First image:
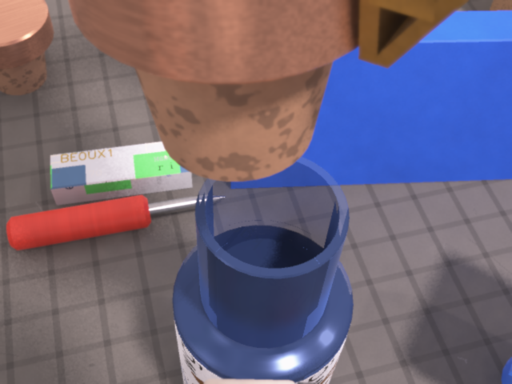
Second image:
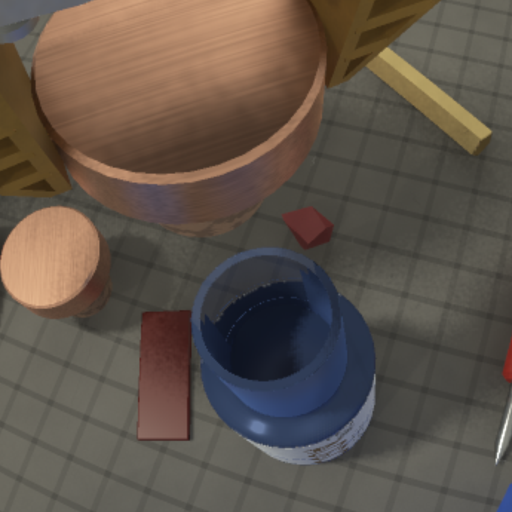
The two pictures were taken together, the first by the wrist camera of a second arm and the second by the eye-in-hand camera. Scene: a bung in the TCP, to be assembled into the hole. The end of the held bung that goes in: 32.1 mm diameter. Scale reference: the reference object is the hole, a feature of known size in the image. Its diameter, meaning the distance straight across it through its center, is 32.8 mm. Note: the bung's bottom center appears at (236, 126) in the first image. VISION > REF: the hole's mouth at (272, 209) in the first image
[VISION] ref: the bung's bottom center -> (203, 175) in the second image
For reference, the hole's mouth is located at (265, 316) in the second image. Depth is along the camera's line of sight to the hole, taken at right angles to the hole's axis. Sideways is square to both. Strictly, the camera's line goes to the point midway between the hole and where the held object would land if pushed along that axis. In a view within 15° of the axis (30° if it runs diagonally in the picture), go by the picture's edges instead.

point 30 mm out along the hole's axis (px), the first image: (281, 126)
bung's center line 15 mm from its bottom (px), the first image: (233, 54)
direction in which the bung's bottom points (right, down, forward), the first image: [0.01, 0.67, 0.74]
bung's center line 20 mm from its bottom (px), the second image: (190, 121)
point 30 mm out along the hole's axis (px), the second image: (243, 273)
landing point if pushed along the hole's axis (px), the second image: (242, 260)
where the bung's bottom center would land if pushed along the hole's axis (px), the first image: (233, 256)
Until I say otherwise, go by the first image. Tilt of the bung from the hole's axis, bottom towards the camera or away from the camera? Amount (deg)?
6.1° towards
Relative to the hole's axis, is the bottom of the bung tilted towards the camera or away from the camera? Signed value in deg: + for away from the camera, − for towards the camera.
-6.1
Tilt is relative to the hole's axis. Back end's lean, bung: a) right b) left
b
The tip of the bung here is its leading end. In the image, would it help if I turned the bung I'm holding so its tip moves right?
No
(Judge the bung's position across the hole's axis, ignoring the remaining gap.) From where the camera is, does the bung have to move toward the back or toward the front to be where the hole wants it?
back
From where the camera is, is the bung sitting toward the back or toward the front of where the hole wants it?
front
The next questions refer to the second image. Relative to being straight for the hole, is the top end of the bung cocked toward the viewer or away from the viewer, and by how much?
Toward the viewer, 4.0°
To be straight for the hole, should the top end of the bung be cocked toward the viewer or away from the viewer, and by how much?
Away from the viewer, 4.0°
